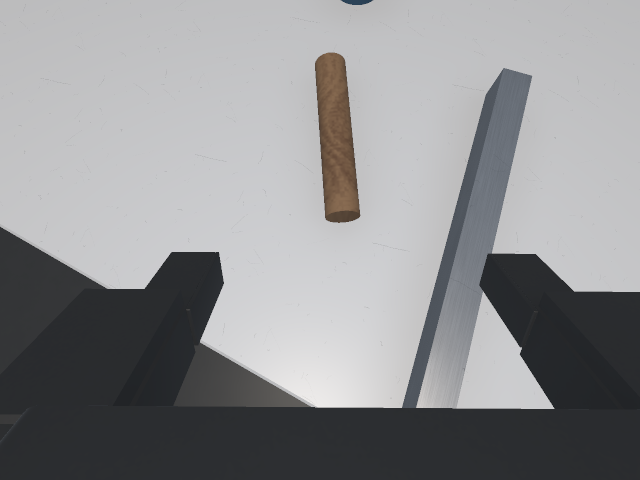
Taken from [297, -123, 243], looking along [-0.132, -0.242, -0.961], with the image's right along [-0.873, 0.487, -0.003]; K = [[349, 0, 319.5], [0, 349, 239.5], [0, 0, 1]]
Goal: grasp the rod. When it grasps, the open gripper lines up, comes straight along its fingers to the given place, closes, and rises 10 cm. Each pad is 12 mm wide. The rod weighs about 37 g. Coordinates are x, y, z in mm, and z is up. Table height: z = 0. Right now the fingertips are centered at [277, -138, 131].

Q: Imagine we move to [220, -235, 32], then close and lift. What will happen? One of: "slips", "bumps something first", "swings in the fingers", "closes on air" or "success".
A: closes on air

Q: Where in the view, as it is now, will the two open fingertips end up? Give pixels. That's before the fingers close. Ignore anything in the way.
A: [276, 134] and [400, 134]

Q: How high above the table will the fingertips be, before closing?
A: 32 mm
